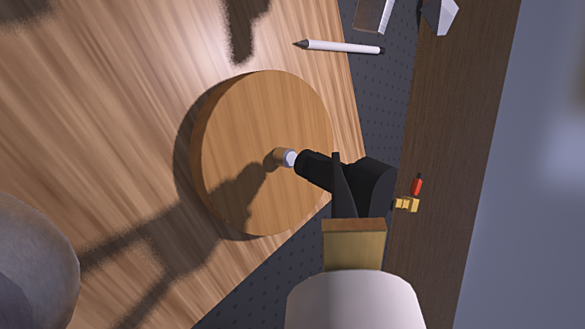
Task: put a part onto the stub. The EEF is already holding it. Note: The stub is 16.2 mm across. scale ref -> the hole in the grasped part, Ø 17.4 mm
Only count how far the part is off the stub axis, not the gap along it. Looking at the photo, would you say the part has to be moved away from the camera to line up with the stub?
Yes
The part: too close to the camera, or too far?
Too close
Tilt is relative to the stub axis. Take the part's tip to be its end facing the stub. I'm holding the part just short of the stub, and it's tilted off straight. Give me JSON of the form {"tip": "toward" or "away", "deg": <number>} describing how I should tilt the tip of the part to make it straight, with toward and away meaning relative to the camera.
{"tip": "away", "deg": 5}
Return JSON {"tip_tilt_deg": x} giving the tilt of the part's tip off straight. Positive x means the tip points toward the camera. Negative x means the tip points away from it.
{"tip_tilt_deg": 5}
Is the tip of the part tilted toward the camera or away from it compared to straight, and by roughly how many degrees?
Toward the camera, 5°
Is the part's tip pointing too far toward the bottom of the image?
No
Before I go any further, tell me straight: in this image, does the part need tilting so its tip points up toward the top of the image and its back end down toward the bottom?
No
